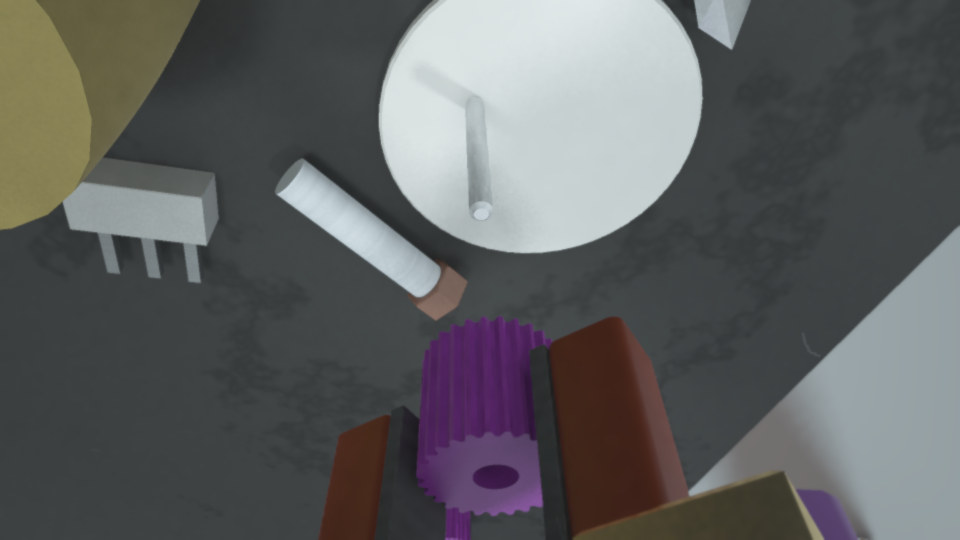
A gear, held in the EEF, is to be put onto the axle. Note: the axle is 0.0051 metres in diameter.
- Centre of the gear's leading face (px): (490, 362)
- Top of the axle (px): (481, 214)
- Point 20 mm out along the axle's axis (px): (485, 279)
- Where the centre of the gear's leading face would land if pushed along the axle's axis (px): (480, 204)
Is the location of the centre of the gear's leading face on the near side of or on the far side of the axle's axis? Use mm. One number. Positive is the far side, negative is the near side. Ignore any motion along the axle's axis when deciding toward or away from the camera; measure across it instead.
-3
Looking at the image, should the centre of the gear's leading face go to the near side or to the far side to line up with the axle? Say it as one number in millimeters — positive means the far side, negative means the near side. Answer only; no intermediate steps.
3
